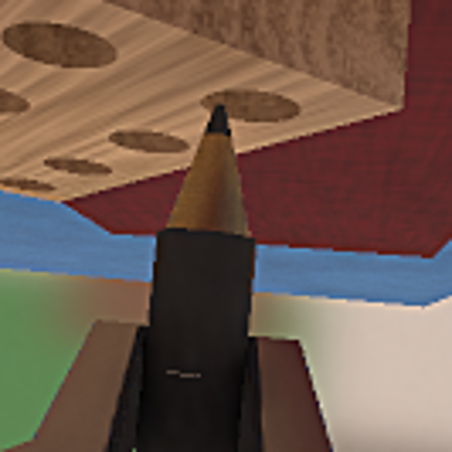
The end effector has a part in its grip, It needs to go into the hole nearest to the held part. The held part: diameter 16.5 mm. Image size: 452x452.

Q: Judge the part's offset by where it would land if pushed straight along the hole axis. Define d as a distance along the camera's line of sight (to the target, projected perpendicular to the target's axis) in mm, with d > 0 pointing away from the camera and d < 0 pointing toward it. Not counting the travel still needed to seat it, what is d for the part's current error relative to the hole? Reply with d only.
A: -7

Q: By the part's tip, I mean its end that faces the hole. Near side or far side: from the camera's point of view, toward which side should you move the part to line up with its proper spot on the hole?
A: Far side

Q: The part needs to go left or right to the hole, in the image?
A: Right

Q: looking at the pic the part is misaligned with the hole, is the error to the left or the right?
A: to the left

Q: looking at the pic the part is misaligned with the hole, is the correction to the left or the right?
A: to the right
